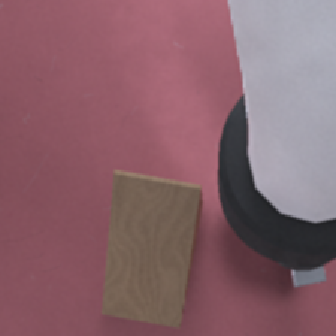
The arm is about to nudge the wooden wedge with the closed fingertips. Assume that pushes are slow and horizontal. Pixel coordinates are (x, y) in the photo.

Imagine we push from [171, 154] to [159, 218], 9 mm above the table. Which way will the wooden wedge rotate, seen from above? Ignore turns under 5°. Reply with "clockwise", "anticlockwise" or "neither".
neither
